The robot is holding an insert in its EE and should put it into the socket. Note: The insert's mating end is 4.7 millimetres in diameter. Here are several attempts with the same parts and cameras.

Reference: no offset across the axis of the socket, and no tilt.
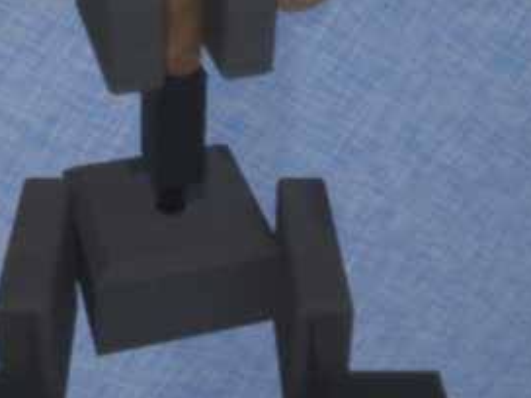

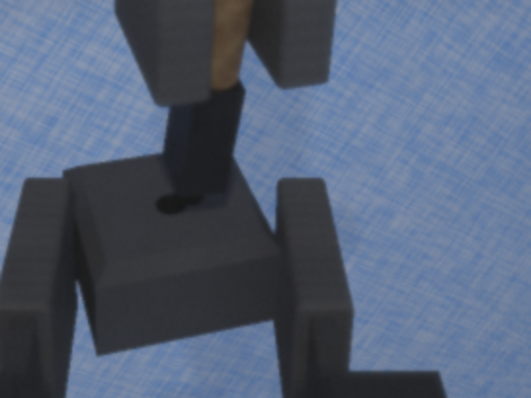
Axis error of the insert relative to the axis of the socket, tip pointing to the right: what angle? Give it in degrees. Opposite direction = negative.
-6
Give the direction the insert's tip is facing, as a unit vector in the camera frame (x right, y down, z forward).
[-0.13, 0.86, 0.50]

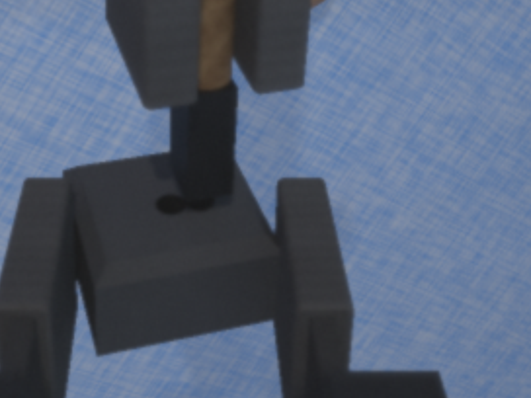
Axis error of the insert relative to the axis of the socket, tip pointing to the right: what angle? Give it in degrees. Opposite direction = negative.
0
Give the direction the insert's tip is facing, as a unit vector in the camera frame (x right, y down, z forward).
[-0.02, 0.89, 0.45]

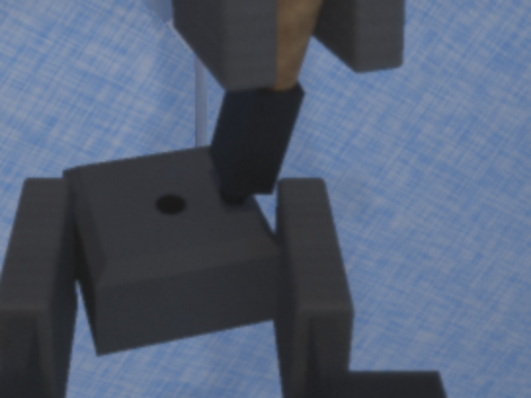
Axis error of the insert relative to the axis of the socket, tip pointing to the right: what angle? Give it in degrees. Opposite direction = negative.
-10
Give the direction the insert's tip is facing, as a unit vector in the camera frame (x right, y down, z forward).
[-0.19, 0.85, 0.48]

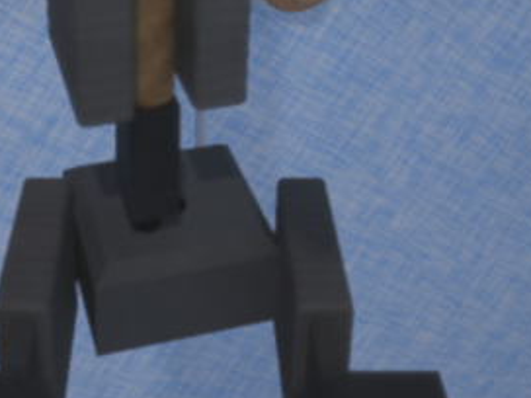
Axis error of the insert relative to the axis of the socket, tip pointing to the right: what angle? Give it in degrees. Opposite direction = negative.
1
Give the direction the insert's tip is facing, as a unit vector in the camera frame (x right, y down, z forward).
[-0.01, 0.90, 0.43]

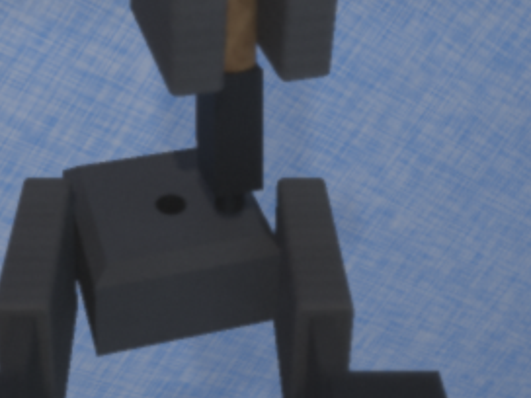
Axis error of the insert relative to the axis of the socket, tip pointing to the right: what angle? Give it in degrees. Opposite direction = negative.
3
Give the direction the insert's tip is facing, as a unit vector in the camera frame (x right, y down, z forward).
[0.02, 0.96, 0.28]

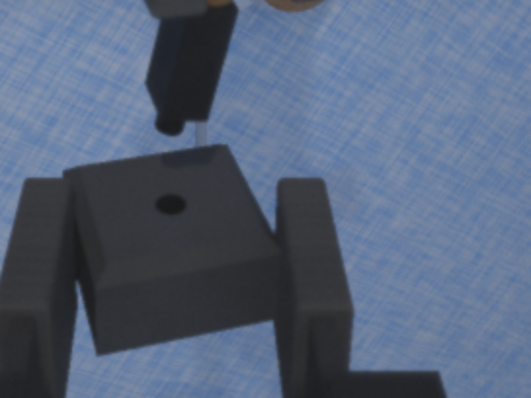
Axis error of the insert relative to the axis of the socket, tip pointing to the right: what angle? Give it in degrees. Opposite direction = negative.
-12
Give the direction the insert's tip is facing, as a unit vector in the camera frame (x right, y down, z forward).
[-0.22, 0.88, 0.42]

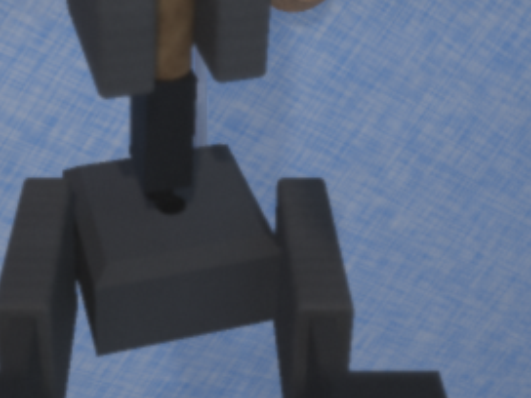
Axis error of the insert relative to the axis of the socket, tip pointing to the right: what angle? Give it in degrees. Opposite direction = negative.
-1
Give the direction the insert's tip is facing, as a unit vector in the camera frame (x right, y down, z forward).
[-0.04, 0.89, 0.46]
